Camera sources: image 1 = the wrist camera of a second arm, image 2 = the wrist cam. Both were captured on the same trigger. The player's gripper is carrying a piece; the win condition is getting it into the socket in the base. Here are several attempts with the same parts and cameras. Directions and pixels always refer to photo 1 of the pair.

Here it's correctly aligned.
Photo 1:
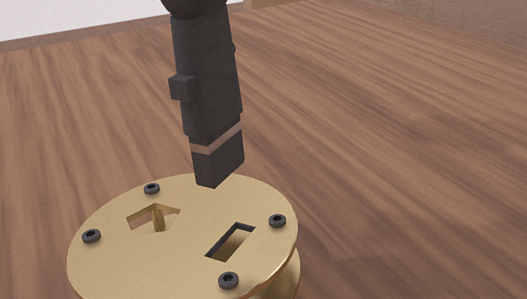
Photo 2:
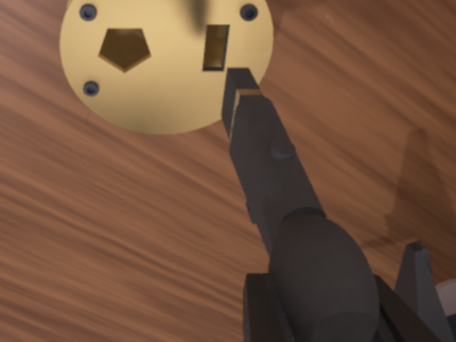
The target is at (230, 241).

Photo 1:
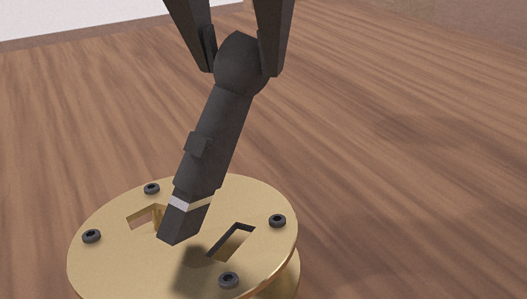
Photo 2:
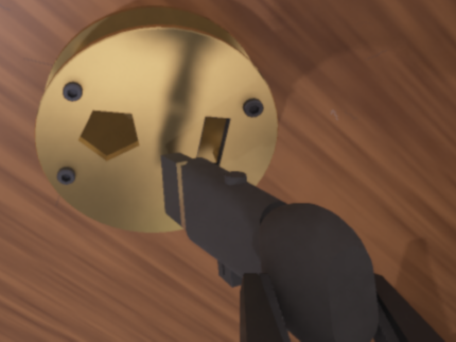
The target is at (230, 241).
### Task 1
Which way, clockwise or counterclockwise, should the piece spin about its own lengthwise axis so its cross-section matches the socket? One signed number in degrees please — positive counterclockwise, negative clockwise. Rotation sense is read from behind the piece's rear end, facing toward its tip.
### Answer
-6
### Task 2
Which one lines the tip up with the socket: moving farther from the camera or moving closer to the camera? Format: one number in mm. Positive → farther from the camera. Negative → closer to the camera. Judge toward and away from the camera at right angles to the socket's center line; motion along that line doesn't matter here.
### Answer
0.2
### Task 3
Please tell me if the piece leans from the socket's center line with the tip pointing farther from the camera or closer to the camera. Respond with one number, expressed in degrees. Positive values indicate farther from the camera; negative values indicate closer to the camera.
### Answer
-11
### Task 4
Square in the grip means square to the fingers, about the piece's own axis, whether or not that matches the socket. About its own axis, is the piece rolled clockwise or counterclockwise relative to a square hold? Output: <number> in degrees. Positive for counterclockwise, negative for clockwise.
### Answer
4
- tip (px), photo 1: (177, 235)
